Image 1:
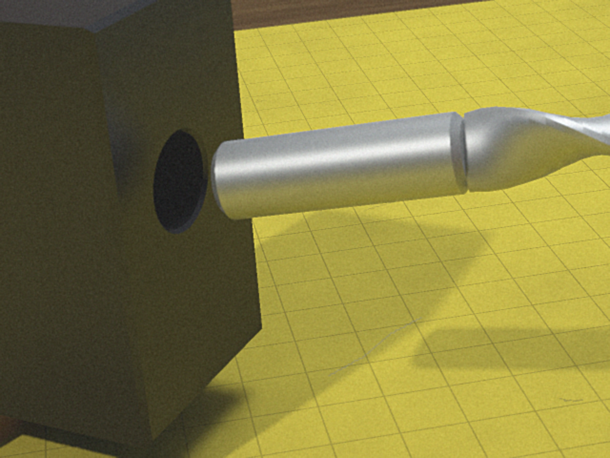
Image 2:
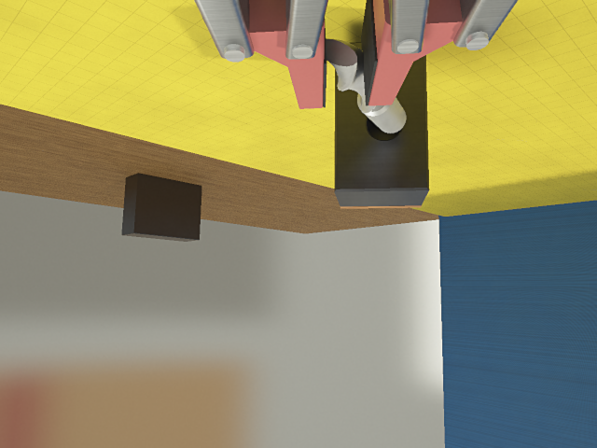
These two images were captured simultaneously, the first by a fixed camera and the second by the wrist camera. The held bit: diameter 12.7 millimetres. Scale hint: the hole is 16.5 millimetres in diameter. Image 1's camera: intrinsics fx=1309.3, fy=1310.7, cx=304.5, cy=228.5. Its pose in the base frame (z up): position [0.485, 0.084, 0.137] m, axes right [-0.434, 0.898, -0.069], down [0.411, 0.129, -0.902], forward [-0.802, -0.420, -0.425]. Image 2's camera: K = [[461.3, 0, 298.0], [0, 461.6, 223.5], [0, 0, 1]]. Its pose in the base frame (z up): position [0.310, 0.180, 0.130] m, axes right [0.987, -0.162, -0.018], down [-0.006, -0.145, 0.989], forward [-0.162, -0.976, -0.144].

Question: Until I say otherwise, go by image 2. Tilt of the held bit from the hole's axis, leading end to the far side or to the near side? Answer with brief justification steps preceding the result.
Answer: Leading end at (391, 119)
50 mm back along its center line: (368, 90)
If it were straight, that would be at (397, 64)
The difference has a component of 24.8 px to the near side
At about 2.82 px/mm, that's 24.8 / 2.82 = 8.8 mm
Its rear end leans asin(8.8 / 50) = 10° that way, so its leading end points to the far side
Answer: Far side

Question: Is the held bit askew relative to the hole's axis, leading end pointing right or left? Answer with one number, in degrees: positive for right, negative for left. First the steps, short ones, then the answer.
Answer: Leading end at (391, 119)
50 mm back along its center line: (368, 90)
If it were straight, that would be at (397, 64)
The difference has a component of 27.1 px left
At about 3.02 px/mm, that's 27.1 / 3.02 = 9.0 mm
Its rear end leans asin(9.0 / 50) = 10° that way, so its leading end points right
Answer: +10

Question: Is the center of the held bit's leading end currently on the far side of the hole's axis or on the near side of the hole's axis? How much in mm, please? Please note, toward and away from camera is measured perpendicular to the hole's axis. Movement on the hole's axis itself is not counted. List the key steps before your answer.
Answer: Image 2: leading end at (391, 119), hole at (384, 122)
Image 1: leading end at (223, 181), hole at (181, 181)
Let g be the gap along the axis, d the offset away from image 2's camera, and s the offset to the right in image 2
s ≈ 3.1 mm
In image 2 it looks 1.5 mm out along the axis: 0.35 g + 0.94 d - 0.02 s = 1.5
In image 1 it looks 6.7 mm out along the axis: 0.86 g + 0.19 d - 0.47 s = 6.7
Solving: g = 9.9 mm, d = -2.0 mm
Answer: Near side, 2.0 mm

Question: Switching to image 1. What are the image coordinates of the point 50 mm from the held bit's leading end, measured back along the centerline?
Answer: (532, 144)

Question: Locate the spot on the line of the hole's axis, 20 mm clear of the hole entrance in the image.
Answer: (288, 195)

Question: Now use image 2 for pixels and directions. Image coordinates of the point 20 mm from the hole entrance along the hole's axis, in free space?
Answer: (385, 105)

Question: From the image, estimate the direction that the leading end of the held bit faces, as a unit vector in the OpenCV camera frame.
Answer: [0.35, -0.02, 0.94]

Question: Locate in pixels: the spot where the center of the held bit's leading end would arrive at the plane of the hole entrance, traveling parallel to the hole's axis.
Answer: (391, 127)

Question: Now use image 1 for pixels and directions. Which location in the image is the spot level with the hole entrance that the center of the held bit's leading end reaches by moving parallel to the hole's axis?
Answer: (171, 174)
